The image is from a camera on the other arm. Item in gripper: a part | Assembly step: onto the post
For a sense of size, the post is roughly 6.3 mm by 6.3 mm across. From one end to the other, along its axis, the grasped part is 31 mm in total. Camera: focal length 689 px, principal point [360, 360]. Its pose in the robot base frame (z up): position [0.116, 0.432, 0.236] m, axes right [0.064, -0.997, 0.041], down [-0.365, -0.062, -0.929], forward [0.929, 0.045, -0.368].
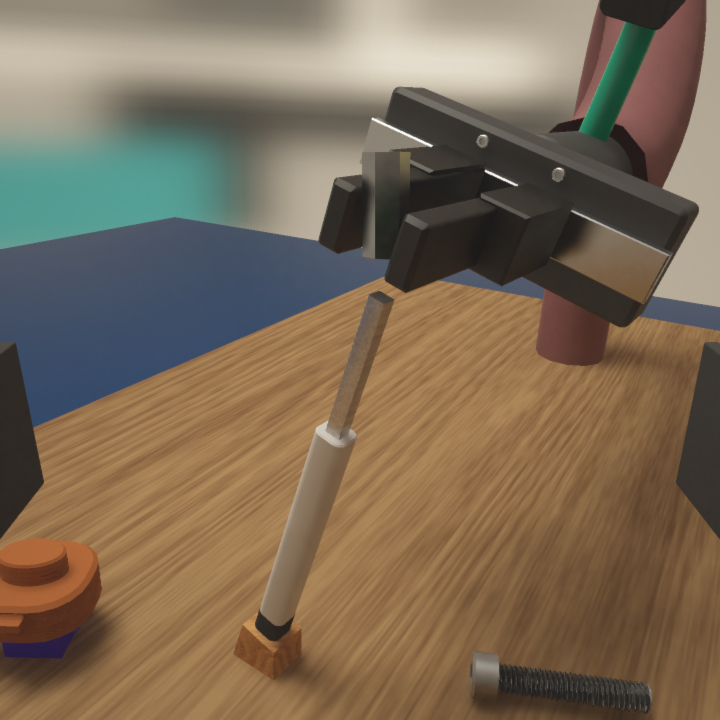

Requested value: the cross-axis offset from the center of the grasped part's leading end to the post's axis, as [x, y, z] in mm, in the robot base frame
[-1.7, -2.5, -0.9]
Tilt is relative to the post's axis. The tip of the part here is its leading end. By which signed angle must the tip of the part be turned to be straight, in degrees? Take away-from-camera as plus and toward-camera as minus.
+14°
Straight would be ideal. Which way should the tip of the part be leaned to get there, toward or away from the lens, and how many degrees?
Away from the lens, 14°
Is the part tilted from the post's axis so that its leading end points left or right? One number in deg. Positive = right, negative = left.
18
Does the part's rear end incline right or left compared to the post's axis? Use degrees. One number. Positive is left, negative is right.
18
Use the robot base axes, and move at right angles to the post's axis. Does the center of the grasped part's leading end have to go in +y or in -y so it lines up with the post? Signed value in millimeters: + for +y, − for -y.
-2.5
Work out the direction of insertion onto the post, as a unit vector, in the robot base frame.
[0.15, 0.24, -0.96]
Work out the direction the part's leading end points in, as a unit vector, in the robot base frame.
[-0.10, -0.05, -0.99]
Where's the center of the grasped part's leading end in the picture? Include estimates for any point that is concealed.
[385, 257]
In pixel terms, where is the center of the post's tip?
[381, 297]
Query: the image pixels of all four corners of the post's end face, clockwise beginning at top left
[368, 294], [379, 290], [395, 299], [384, 304]
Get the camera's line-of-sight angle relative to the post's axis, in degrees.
65
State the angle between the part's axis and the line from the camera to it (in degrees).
83
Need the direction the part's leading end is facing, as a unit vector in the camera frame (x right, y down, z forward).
[0.00, 0.96, 0.27]
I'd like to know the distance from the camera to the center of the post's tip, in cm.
21.6 cm
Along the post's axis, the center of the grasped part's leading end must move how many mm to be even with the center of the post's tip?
12.4 mm
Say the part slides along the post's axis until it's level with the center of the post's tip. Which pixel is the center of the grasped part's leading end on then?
[374, 292]
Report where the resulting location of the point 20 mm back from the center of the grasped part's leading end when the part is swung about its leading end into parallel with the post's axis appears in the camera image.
[405, 195]
